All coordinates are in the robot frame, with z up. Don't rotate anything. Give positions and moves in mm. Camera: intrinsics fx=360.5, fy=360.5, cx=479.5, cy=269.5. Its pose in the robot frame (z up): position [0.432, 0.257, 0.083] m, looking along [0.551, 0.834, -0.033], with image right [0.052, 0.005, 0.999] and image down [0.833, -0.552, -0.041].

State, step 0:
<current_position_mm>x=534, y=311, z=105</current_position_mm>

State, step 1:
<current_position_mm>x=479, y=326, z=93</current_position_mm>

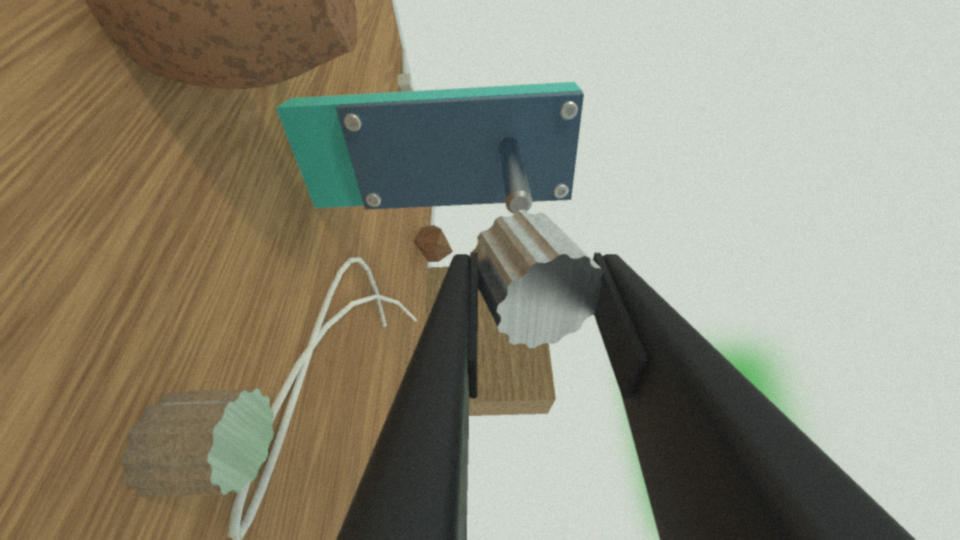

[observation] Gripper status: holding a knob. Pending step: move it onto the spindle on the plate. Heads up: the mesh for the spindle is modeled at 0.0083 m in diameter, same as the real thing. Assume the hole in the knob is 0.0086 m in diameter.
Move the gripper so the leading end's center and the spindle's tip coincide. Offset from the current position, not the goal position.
x=-1, y=28, z=3
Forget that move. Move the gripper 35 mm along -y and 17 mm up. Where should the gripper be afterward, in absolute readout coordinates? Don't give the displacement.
x=479, y=291, z=110
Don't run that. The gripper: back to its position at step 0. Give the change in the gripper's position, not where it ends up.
x=55, y=-15, z=12
